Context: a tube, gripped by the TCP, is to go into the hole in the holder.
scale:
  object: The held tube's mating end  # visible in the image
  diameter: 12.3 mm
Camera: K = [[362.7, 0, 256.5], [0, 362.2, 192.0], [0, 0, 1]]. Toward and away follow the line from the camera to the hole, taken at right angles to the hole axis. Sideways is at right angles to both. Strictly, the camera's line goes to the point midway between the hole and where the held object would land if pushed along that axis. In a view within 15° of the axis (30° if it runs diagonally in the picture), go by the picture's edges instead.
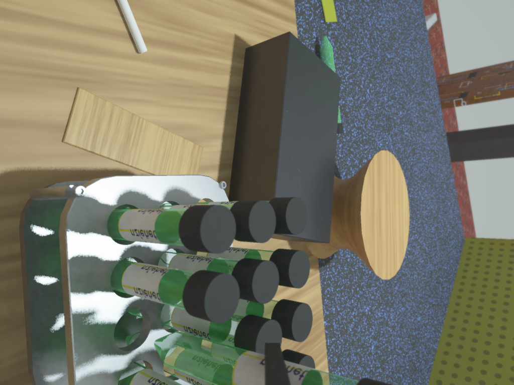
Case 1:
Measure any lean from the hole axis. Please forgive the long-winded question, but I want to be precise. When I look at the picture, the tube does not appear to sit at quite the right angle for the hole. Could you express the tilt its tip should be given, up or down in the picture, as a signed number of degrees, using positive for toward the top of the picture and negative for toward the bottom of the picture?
+2°
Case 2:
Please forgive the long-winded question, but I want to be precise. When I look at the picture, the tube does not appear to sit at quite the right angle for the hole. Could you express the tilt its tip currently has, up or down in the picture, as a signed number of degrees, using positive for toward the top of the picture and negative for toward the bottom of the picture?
-2°
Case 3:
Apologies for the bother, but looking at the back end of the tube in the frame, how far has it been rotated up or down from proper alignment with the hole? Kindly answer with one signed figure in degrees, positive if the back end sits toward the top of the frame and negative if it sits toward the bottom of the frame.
+2°
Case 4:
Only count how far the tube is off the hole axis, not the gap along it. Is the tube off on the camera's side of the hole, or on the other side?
the other side
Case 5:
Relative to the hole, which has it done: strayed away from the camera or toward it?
away
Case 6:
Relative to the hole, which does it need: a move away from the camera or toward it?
toward
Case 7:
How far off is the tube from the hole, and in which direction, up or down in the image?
1.2 mm down
